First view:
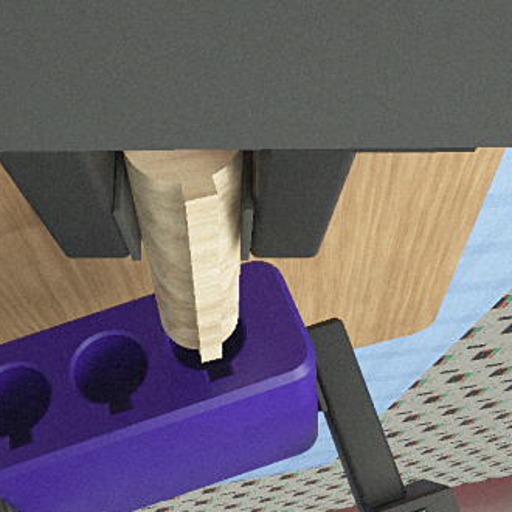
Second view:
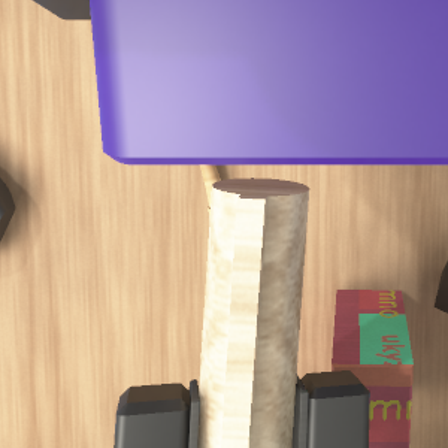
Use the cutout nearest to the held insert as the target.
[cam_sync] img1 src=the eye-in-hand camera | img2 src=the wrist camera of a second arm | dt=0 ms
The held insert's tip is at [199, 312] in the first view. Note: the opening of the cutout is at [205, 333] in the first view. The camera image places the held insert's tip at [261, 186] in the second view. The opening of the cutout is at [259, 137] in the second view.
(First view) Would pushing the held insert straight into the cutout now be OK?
Not yet. Tilt the held insert's rear end 4.5° left and 9.2° away from the camera, pivoting on its leading end. Roll it 3.0° counterclockwise, as seen from its rear end. Then push it straight in.
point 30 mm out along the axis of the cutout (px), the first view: [186, 271]
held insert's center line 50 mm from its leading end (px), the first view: [189, 209]
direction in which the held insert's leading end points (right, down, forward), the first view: [0.04, 0.40, 0.91]
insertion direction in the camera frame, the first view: [0.15, 0.52, 0.84]
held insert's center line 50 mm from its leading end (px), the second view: [245, 420]
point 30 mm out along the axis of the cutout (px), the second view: [265, 272]
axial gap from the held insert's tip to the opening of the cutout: 10.7 mm
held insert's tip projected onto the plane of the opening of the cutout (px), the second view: [259, 137]
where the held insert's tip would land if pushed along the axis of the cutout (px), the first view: [205, 333]
